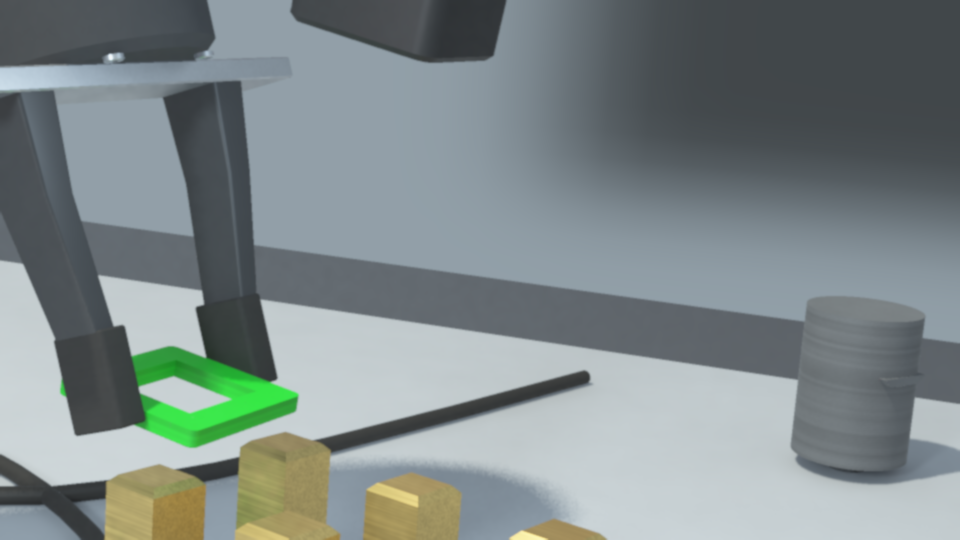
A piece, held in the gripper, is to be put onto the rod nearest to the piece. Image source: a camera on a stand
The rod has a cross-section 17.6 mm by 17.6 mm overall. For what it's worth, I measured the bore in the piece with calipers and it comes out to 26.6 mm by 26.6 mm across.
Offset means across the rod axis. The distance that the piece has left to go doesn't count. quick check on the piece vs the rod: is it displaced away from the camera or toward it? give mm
away from the camera, 1.9 mm

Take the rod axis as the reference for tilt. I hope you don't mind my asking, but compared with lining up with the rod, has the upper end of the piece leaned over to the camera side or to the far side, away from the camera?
Camera side

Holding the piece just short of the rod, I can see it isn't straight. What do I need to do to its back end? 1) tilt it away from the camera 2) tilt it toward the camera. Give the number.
1

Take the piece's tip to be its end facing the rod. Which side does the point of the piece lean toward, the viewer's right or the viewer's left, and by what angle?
The viewer's left, 5°

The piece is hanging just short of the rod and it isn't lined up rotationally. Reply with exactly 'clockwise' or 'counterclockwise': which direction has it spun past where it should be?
counterclockwise

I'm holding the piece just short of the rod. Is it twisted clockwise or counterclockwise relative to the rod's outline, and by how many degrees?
Counterclockwise, 9 degrees.

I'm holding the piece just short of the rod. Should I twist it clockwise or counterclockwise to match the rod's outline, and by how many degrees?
Clockwise, 9 degrees.

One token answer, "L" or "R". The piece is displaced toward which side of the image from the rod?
R
